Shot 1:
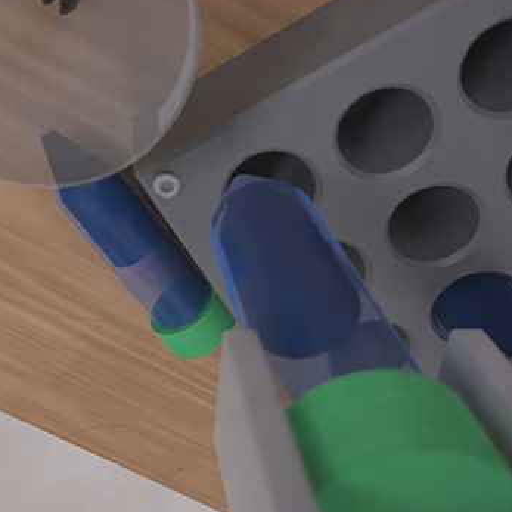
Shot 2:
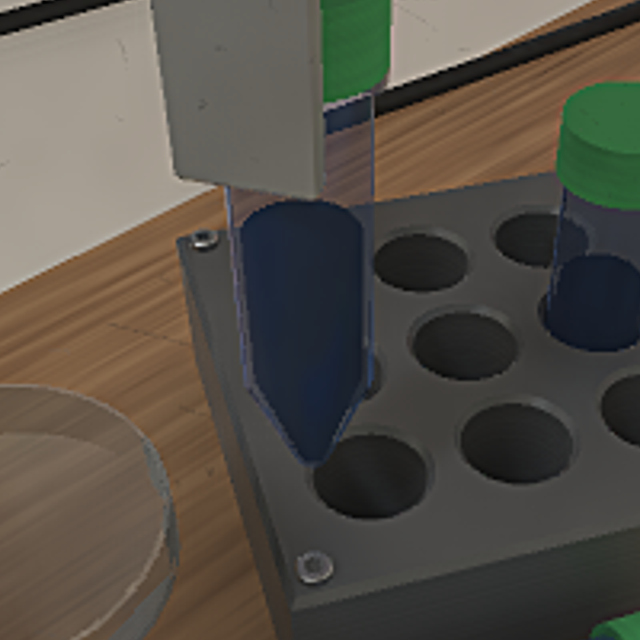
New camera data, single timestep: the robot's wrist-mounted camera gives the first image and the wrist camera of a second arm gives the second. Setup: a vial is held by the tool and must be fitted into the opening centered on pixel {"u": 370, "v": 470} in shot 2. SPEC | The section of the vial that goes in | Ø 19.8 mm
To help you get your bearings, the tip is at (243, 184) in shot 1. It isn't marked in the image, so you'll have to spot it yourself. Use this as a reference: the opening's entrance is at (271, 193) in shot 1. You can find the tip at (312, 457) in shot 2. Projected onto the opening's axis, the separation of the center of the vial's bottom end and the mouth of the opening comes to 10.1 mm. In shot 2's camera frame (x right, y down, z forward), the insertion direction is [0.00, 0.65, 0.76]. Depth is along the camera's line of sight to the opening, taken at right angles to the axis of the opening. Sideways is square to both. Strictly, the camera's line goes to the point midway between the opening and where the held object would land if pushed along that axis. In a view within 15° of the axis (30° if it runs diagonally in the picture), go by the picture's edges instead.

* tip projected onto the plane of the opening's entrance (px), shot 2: (315, 497)
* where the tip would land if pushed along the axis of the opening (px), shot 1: (235, 164)
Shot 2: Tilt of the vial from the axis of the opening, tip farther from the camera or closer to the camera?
closer
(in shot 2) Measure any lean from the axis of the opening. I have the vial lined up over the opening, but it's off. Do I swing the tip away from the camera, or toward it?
Away from the camera.
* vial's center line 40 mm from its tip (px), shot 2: (302, 251)
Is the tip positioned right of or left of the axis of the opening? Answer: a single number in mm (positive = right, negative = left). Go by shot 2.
-9.8
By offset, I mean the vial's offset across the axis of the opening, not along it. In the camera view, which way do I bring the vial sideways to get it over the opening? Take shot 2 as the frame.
To the right
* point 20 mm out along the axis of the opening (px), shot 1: (292, 240)
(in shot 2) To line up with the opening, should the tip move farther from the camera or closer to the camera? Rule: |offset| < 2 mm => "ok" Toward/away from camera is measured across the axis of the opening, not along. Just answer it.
farther
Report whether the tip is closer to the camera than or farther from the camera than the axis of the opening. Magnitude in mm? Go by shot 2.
closer, 5.9 mm
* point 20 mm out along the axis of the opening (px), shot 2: (369, 387)
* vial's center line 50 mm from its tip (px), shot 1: (319, 346)
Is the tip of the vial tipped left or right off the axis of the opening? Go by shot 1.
left
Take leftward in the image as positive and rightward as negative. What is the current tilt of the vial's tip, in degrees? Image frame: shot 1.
2.5°
